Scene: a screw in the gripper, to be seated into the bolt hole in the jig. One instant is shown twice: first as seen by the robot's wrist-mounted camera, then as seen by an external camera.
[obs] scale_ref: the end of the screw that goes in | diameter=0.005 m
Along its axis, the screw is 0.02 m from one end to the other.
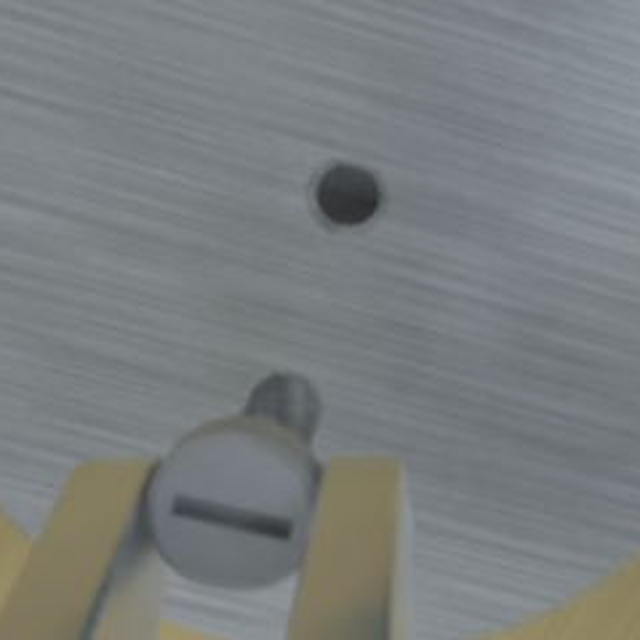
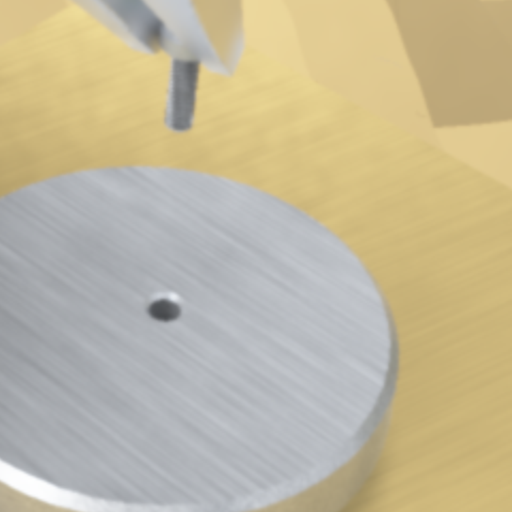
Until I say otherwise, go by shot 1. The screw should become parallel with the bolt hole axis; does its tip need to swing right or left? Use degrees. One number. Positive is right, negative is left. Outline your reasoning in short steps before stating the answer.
Tip at (286, 405)
20 mm back along its center line: (233, 514)
If it were straight, that would be at (221, 522)
The difference has a component of 12.8 px right
At about 18.43 px/mm, that's 12.8 / 18.43 = 0.7 mm
Its rear end leans asin(0.7 / 20) = 2° that way, so its tip points left
Answer: 2

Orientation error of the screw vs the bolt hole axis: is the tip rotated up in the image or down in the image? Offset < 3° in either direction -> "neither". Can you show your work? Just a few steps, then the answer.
Tip at (286, 405)
20 mm back along its center line: (233, 514)
If it were straight, that would be at (221, 522)
The difference has a component of 7.7 px up in the image
At about 16.95 px/mm, that's 7.7 / 16.95 = 0.5 mm
Its rear end leans asin(0.5 / 20) = 1° that way, so its tip points down in the image
Answer: neither

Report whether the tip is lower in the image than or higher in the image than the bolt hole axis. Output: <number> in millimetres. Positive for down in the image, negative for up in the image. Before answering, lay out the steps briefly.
Tip at (286, 405), bolt hole at (346, 197)
Gap along the axis ≈ 48.7 mm
Pushed straight in, it lands at (375, 245)
Its miss has a component of 48.4 px down in the image
Scale that way ≈ 10.05 px/mm
Offset = 48.4 / 10.05 = 4.8 mm
Answer: 4.8

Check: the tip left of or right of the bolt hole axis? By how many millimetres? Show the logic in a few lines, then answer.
Tip at (286, 405), bolt hole at (346, 197)
Gap along the axis ≈ 48.7 mm
Pushed straight in, it lands at (375, 245)
Its miss has a component of 26.6 px right
Scale that way ≈ 10.31 px/mm
Offset = 26.6 / 10.31 = 2.6 mm
Answer: Right, 2.6 mm
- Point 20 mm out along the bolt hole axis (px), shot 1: (313, 242)
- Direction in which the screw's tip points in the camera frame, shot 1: [-0.08, -0.25, 0.97]
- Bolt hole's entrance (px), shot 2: (164, 306)
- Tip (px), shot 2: (178, 123)
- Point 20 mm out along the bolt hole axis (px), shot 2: (169, 227)
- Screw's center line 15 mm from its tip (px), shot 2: (186, 53)
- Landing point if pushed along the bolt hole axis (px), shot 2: (166, 327)

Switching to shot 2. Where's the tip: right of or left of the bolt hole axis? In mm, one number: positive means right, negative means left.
0.5
